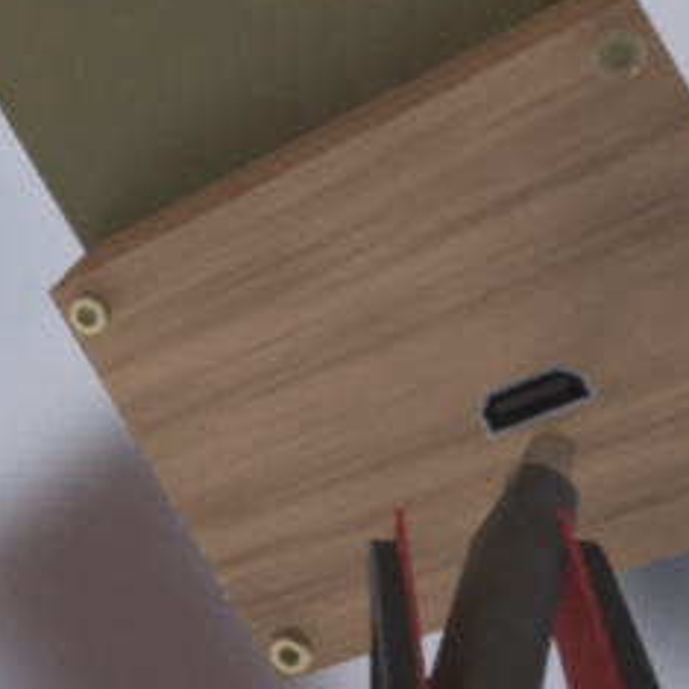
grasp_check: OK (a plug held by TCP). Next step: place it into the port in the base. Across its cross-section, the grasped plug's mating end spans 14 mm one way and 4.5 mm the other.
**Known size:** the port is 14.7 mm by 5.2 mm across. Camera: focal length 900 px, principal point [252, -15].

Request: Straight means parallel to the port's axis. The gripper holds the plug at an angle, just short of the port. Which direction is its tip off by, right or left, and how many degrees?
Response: Right, 15 degrees
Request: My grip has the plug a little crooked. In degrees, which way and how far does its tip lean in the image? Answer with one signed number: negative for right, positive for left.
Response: -15°
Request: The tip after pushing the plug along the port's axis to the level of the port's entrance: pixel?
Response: [533, 430]
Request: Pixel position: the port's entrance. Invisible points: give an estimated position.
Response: [532, 398]
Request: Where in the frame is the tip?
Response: [537, 464]
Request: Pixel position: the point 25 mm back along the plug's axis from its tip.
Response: [493, 636]
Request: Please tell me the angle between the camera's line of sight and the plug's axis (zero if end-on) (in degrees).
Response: 45 degrees
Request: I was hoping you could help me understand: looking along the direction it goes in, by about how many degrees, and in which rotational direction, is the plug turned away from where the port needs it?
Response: 36° counterclockwise
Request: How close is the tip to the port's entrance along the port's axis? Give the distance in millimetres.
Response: 7.3 mm
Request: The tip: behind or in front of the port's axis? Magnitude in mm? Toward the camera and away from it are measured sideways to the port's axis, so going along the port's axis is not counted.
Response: Behind, 4.7 mm
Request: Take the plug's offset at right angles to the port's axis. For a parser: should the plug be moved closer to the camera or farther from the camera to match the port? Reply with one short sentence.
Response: It should be moved closer to the camera.
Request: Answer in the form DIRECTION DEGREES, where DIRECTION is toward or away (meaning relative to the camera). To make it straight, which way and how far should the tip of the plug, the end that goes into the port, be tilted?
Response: away 7
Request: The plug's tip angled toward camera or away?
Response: toward
